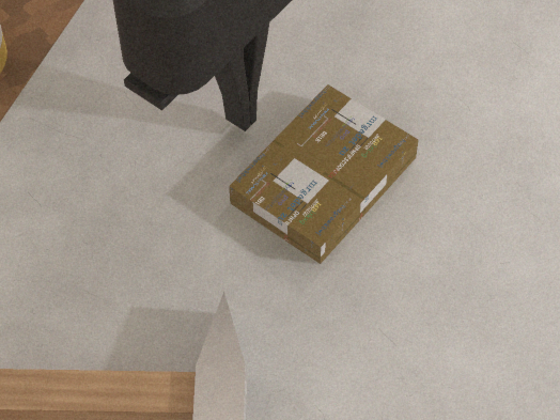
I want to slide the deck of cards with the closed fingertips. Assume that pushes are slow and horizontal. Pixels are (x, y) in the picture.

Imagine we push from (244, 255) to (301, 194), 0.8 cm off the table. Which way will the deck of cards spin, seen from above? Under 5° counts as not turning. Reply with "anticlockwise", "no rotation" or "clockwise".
no rotation
